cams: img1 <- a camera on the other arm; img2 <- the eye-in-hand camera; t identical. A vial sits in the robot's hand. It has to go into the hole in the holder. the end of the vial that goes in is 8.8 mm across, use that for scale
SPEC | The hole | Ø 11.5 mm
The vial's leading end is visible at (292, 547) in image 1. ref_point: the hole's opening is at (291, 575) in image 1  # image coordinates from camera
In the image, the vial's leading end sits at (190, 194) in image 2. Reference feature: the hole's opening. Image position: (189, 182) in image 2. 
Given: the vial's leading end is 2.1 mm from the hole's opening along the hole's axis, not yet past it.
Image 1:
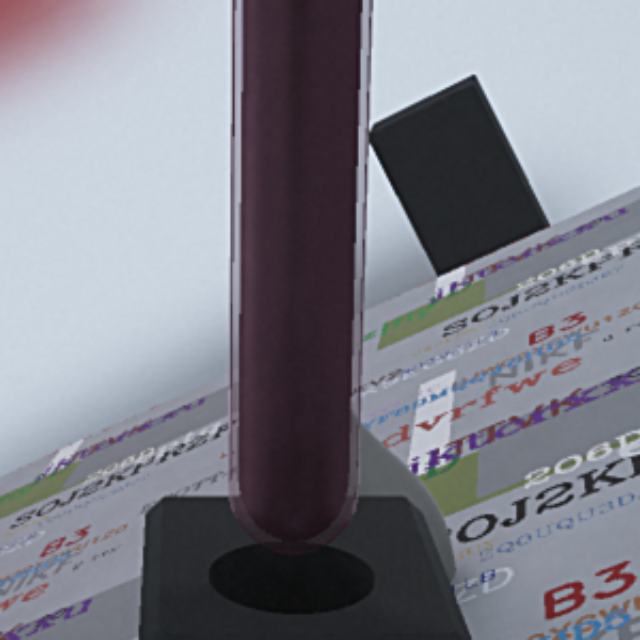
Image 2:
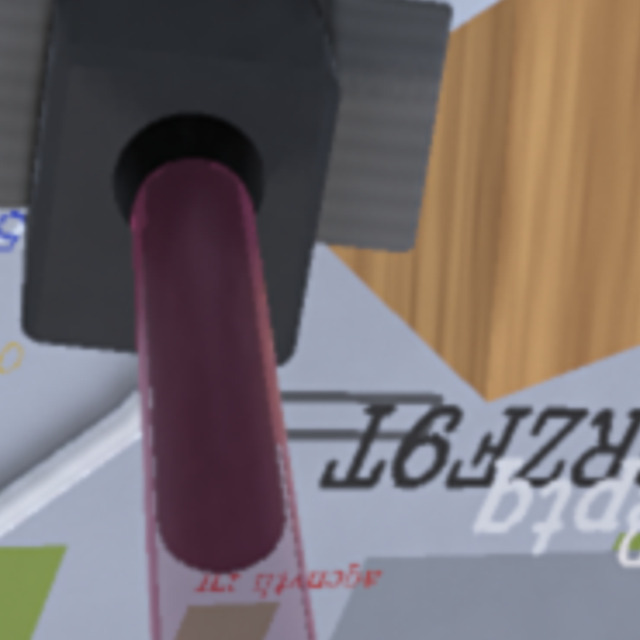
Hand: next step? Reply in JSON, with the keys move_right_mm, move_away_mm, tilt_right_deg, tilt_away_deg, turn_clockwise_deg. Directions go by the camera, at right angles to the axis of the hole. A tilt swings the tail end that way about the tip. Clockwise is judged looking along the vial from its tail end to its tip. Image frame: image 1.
{"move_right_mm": 0.0, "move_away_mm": 0.0, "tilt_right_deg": 0, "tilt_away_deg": 0, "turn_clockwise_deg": 0}
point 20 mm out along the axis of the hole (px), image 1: (296, 294)
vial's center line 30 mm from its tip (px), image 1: (300, 111)
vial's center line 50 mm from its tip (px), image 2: (226, 571)
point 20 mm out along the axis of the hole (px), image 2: (201, 305)
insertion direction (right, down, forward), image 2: [-0.01, -0.39, 0.92]
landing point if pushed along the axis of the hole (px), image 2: (189, 182)
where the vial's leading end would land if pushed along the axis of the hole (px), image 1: (291, 575)
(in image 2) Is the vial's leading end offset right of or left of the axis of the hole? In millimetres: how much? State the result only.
0 mm
